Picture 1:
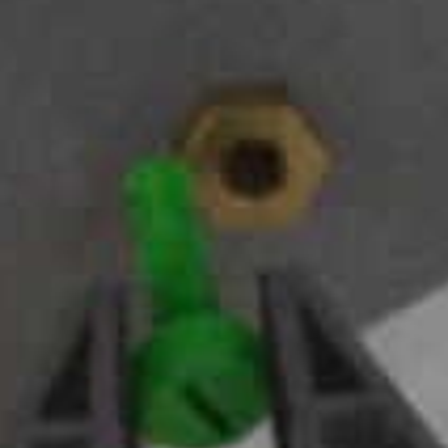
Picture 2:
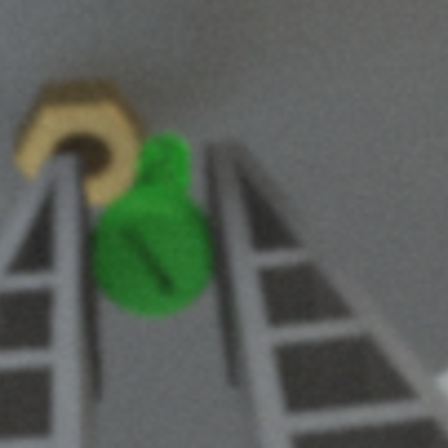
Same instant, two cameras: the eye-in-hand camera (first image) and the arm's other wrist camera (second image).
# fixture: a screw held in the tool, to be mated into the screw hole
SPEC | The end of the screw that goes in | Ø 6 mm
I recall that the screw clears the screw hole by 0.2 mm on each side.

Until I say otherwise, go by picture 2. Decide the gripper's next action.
Swing the screw's rear end 5 degrees right and 14 degrees farther from the camera, pivoting on its tip. Move the screw 8.9 mm left. Then guide it straight in.
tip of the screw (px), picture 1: [157, 180]
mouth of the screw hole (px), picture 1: [252, 171]
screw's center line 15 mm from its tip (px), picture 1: [181, 293]
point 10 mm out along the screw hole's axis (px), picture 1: [261, 221]
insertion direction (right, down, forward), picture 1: [-0.04, -0.37, 0.93]
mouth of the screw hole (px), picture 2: [81, 159]
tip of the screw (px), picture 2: [164, 158]
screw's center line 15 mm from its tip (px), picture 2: [157, 209]
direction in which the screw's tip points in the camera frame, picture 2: [0.06, -0.19, 0.98]
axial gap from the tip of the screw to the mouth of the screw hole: 0.9 mm
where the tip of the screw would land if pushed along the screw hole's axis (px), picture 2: [164, 154]
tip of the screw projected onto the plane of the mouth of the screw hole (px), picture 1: [157, 176]
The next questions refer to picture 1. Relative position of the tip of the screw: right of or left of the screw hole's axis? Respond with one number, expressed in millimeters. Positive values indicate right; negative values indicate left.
-8.9
